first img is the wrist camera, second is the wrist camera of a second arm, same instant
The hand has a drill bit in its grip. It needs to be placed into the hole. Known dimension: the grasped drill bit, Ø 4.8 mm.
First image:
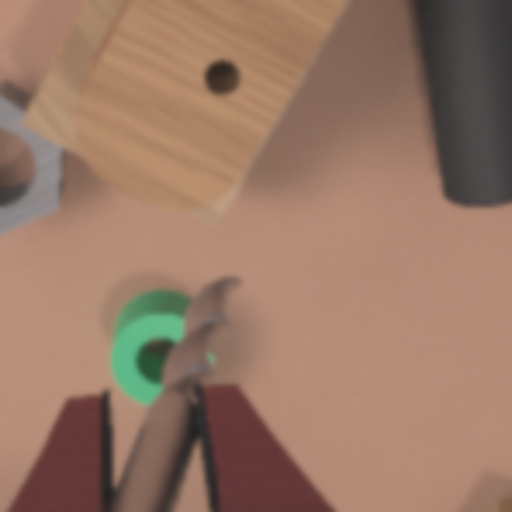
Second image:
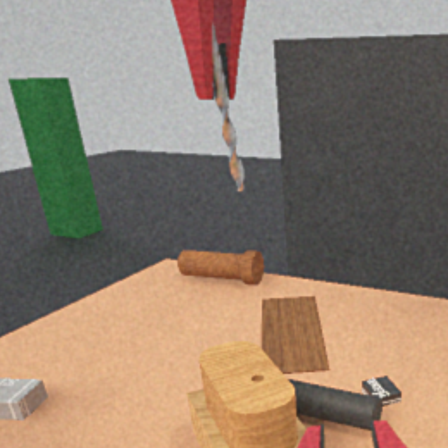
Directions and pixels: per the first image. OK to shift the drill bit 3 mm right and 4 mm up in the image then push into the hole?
Not yet. Tilt the drill bit's back end 9 deg right, pivoting on its leading end. Then make that move, and guide it straight in.
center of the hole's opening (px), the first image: [222, 77]
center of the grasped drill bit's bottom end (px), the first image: [220, 287]
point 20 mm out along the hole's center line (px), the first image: [226, 107]
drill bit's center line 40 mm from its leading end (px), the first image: [158, 464]
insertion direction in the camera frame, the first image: [0.02, -0.25, 0.97]
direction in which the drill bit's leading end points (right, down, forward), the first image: [0.18, -0.24, 0.95]
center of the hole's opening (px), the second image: [257, 378]
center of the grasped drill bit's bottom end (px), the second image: [241, 189]
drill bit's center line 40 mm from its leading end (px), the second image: [215, 69]
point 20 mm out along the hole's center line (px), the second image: [253, 338]
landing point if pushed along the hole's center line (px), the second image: [260, 383]
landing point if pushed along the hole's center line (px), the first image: [206, 98]

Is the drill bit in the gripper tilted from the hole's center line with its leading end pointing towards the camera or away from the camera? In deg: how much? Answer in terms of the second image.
away, 6 deg
